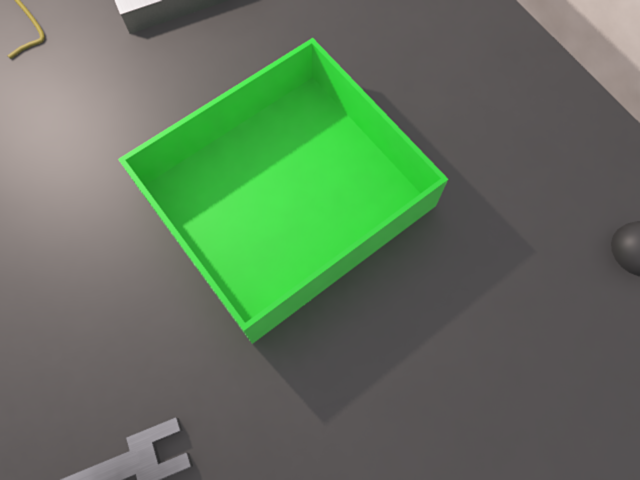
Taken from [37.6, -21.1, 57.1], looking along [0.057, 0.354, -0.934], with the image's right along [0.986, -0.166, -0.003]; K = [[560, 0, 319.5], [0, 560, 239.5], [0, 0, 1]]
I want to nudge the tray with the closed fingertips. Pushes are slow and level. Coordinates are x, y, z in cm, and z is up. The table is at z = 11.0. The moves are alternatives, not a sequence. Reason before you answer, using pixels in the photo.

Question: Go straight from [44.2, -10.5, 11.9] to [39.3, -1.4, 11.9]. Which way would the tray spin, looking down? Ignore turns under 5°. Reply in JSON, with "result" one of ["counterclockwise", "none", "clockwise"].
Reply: Center of mass: [284, 188]
Path: [379, 304] to [304, 214]
The line of the push goes through the center of mass.
That leaves almost no lever to turn it.
Answer: {"result": "none"}

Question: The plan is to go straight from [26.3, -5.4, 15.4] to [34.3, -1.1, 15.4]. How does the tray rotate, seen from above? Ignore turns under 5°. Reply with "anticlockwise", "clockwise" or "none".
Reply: Center of mass: [284, 188]
Path: [147, 268] to [241, 204]
Looking along the push, its line passes 0.2 cm right of the center of mass.
That leaves almost no lever to turn it.
Answer: none

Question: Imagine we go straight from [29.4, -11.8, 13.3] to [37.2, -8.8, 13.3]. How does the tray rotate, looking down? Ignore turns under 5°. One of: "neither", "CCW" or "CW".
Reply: Center of mass: [284, 188]
Path: [199, 346] to [291, 295]
Looking along the push, its line passes 9.0 cm right of the center of mass.
Pushing on the right turns it counterclockwise.
Answer: CCW

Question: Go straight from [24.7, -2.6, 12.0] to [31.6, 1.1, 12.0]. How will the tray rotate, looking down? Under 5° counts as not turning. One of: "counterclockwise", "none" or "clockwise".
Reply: Center of mass: [284, 188]
Path: [137, 253] to [214, 202]
Looking along the push, its line passes 3.0 cm left of the center of mass.
Pushing on the left turns it clockwise.
Answer: clockwise

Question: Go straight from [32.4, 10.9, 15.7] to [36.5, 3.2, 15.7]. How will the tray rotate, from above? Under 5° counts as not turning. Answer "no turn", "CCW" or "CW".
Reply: Center of mass: [284, 188]
Path: [203, 84] to [261, 152]
Looking along the push, its line passes 0.3 cm right of the center of mass.
That leaves almost no lever to turn it.
Answer: no turn

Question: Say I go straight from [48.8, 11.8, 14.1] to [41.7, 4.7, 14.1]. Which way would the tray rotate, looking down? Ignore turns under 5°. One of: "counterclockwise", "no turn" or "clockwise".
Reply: Center of mass: [284, 188]
Path: [380, 62] to [318, 137]
The line of the push goes through the center of mass.
That leaves almost no lever to turn it.
Answer: no turn
